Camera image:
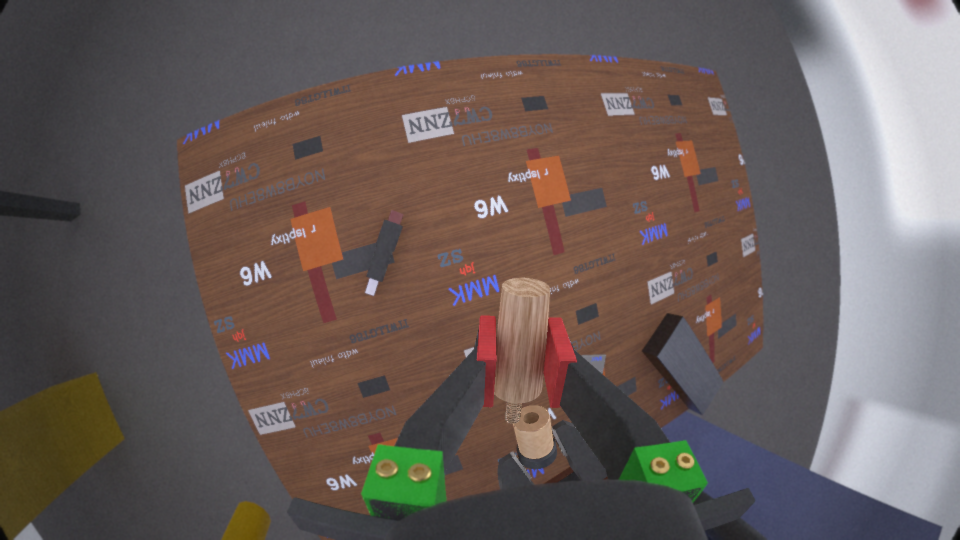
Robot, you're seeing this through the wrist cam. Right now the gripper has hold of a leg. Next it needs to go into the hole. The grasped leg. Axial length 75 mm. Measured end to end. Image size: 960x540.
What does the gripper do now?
Swing the leg's rear end 14° to the left, pivoting on its tip. Shift the leg 10 mm to the right and 1 mm further from the camera. Then slide it straight in.
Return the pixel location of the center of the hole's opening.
[530, 417]
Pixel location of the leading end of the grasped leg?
[512, 418]
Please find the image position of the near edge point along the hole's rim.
[532, 423]
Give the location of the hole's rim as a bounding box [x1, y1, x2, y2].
[522, 412, 538, 423]
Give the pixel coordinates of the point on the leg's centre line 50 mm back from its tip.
[521, 339]
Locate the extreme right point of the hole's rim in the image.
[538, 416]
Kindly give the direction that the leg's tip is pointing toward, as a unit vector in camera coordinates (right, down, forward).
[-0.03, 0.93, 0.36]
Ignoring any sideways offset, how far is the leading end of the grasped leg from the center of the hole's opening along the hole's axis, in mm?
3 mm
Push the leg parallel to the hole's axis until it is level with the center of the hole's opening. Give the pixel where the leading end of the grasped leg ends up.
[513, 422]
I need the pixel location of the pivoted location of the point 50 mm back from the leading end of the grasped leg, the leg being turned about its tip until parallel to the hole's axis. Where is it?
[494, 341]
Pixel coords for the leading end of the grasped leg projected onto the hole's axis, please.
[530, 413]
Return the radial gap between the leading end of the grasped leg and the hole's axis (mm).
10 mm
